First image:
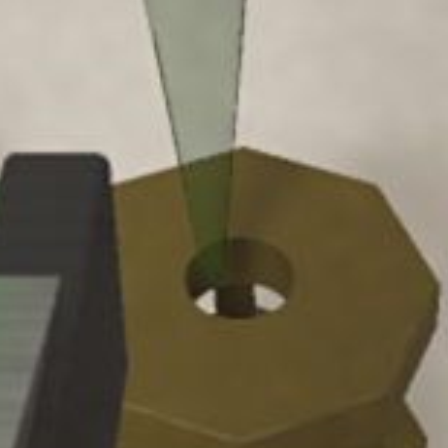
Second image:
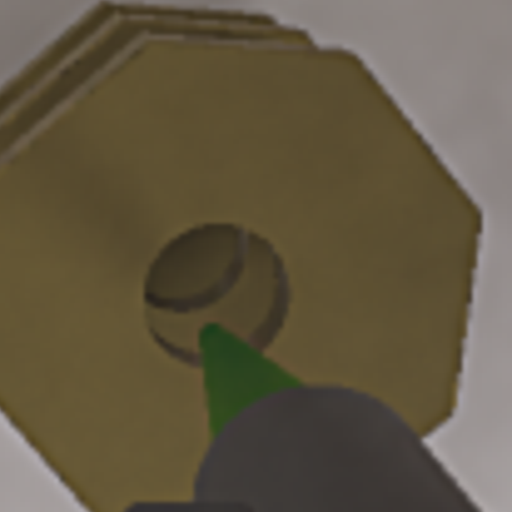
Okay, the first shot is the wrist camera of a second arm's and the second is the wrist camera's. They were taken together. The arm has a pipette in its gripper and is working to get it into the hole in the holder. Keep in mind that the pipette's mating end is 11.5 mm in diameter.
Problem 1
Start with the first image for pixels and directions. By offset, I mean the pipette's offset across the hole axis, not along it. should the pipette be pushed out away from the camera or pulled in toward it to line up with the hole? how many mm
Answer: pushed out away from the camera, 0.9 mm

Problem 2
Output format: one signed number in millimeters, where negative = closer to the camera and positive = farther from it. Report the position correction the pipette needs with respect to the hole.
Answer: 0.9

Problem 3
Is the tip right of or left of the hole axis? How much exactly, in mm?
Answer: Left, 2.9 mm
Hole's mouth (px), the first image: (239, 277)
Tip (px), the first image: (213, 277)
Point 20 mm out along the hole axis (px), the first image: (236, 145)
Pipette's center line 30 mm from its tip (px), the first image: (200, 74)
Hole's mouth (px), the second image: (216, 297)
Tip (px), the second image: (212, 336)
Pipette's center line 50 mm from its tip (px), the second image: (310, 499)
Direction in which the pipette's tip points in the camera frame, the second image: [-0.01, -0.33, 0.95]
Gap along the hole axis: 1.2 mm
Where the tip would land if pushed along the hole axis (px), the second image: (210, 333)
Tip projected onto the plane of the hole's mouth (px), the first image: (213, 284)
